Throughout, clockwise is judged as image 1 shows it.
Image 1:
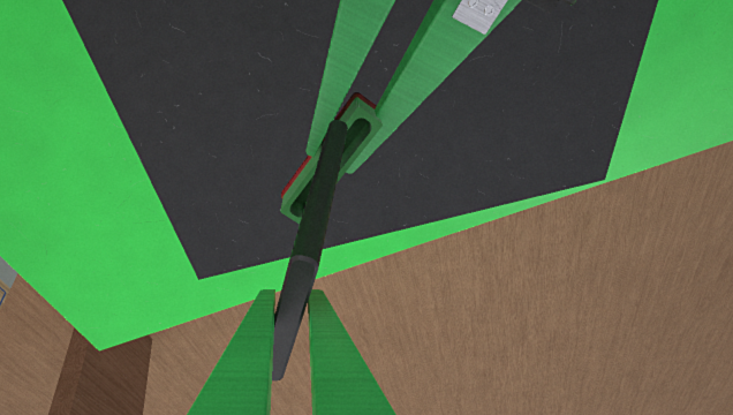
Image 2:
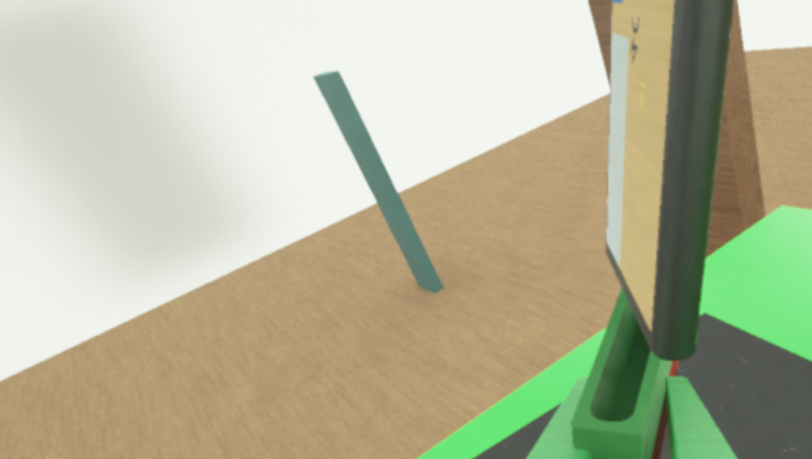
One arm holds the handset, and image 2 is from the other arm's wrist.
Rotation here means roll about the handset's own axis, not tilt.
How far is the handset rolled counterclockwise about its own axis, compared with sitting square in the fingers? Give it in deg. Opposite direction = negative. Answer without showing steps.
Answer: -12

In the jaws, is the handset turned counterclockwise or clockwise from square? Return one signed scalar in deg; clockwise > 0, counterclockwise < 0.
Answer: 12
